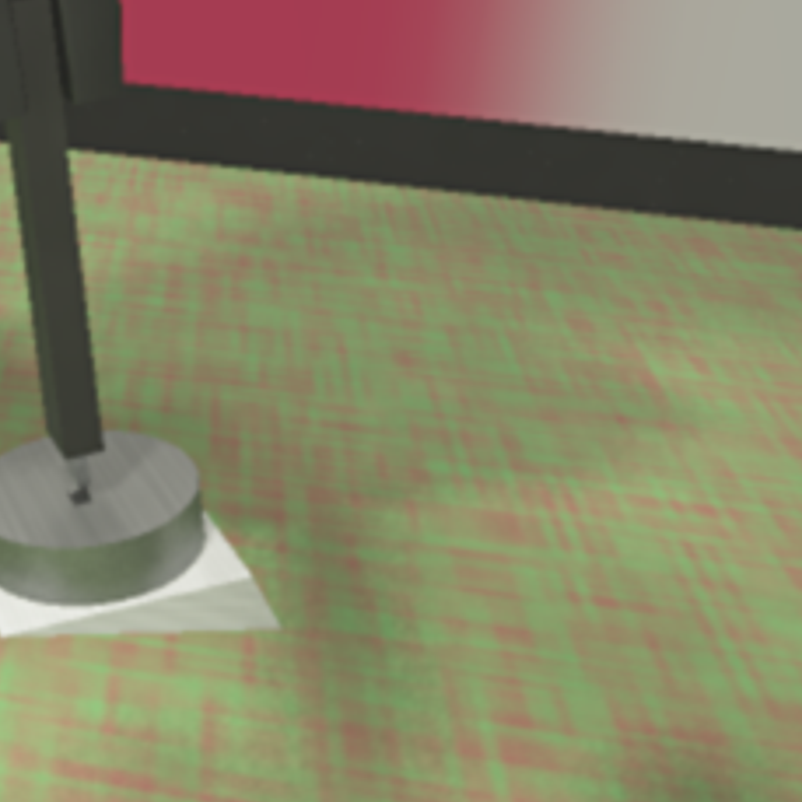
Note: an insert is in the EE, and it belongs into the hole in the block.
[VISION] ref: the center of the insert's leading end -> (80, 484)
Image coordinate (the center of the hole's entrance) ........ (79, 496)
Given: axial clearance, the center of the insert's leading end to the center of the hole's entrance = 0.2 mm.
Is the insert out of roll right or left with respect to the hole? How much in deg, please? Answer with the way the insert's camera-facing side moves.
Unclear from this view: probably between 15 degrees left and 47 degrees right. A closer look or another angle would help.

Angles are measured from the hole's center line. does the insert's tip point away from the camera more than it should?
yes

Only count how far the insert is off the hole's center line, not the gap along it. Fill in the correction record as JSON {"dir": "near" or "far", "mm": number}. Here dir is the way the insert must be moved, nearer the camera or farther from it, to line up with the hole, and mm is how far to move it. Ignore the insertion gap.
{"dir": "near", "mm": 3}

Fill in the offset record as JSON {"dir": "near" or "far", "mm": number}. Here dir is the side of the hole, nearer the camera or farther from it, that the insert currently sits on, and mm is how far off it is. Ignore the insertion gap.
{"dir": "far", "mm": 3}

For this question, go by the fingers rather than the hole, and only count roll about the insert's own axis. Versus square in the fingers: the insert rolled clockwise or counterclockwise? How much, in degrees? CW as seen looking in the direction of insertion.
Unclear from this view: probably between 44 degrees clockwise and 17 degrees counterclockwise. I'd look again from closer, or from another side.

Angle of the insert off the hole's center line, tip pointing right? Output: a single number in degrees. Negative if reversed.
-1

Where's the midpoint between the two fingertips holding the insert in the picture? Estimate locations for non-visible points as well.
(29, 91)

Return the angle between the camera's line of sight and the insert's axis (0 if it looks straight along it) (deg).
58

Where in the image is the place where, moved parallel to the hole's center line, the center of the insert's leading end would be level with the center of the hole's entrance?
(81, 485)

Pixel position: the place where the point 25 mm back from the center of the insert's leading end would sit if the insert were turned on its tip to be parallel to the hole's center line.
(59, 340)
